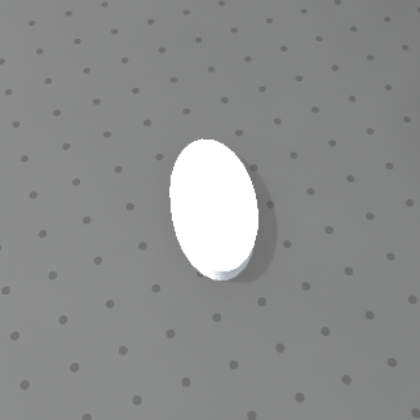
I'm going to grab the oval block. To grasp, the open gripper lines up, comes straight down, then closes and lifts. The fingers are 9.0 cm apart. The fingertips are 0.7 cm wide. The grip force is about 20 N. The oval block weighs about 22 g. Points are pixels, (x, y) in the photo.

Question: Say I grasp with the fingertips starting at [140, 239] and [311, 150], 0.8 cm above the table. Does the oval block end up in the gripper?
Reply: Yes.
